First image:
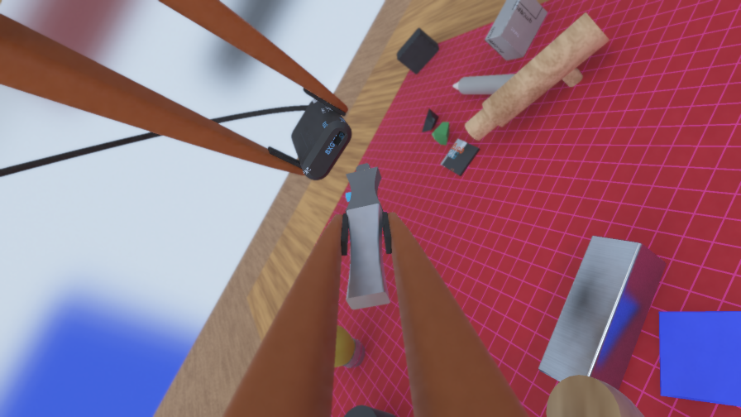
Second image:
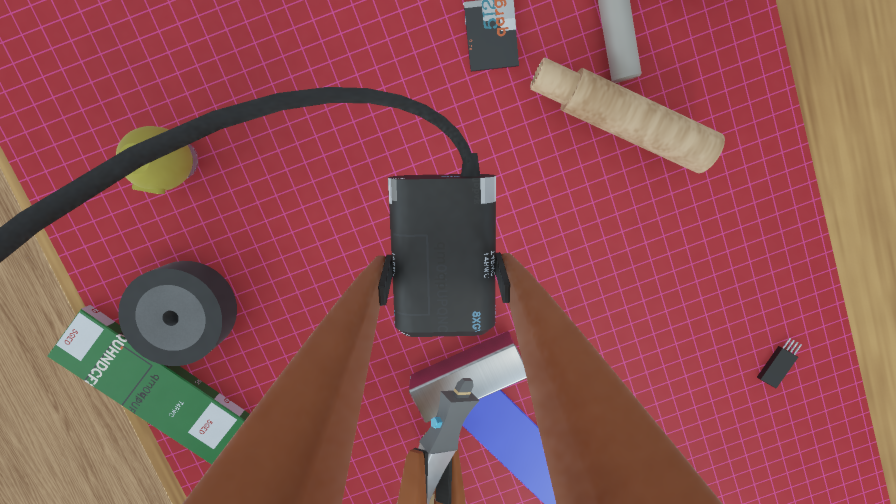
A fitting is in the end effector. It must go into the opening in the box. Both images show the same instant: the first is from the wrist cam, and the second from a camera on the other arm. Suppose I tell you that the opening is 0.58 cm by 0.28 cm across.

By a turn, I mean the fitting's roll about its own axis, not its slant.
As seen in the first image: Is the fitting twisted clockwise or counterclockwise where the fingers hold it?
Counterclockwise

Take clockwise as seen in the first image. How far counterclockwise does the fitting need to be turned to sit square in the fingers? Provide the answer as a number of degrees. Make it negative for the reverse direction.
-15

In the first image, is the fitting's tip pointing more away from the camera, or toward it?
Away

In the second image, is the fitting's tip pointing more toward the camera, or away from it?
Toward

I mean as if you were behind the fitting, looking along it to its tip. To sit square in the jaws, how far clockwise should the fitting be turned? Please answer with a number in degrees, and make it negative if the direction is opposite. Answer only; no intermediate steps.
15

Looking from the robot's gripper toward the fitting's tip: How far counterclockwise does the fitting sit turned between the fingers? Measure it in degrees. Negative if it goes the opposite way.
15
